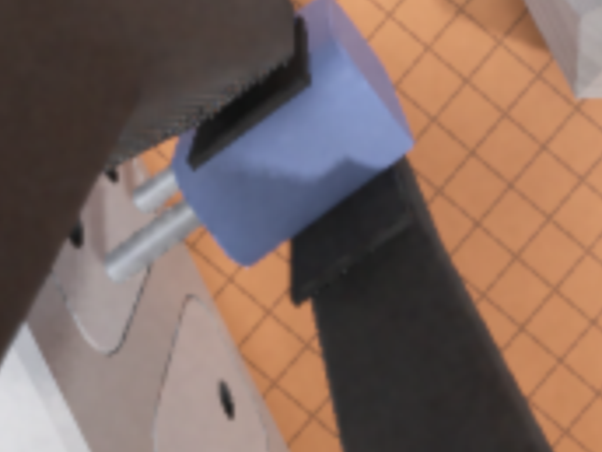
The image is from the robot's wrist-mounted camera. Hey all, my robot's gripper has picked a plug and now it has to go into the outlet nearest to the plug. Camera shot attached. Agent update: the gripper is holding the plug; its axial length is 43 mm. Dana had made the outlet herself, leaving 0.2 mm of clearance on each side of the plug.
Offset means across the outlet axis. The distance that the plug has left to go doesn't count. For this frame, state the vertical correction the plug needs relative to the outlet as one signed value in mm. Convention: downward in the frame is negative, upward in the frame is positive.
+7 mm
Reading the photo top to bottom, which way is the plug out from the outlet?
Toward the bottom
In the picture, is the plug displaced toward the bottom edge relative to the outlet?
Yes
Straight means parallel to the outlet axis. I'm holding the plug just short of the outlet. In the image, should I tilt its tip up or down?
Up
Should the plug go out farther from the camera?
No
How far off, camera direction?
3 mm too far from the camera.
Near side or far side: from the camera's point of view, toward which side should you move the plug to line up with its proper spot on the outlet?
Near side
